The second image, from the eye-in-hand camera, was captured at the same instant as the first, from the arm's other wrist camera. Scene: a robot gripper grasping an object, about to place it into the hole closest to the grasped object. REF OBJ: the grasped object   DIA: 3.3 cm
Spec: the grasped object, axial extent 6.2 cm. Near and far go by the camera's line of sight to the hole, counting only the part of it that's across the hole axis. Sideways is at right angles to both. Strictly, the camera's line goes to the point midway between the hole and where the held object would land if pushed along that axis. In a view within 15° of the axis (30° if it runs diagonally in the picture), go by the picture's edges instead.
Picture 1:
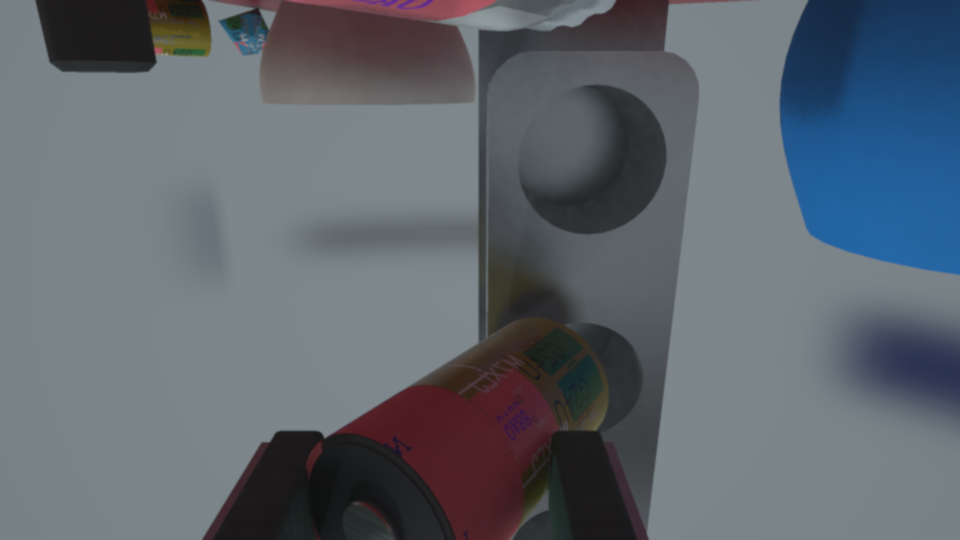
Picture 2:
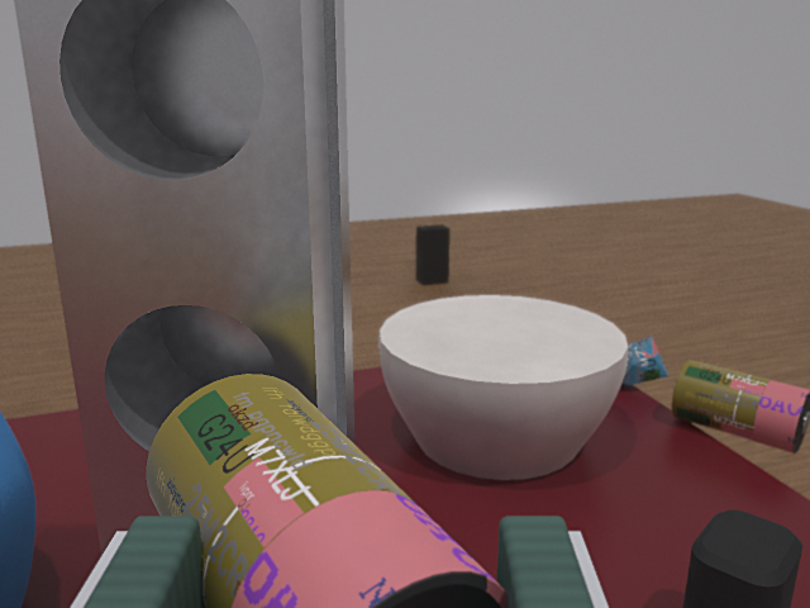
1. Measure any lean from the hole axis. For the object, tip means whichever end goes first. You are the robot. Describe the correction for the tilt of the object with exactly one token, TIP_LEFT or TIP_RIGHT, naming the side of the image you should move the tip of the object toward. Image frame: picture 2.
TIP_RIGHT
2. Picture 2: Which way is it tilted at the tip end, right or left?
left
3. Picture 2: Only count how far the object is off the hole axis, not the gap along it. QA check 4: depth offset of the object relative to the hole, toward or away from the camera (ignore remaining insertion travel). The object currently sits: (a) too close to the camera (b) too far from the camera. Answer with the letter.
b
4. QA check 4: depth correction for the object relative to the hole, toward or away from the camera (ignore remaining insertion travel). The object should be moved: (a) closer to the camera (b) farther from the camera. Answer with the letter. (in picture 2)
a
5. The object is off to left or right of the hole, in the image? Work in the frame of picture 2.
Right
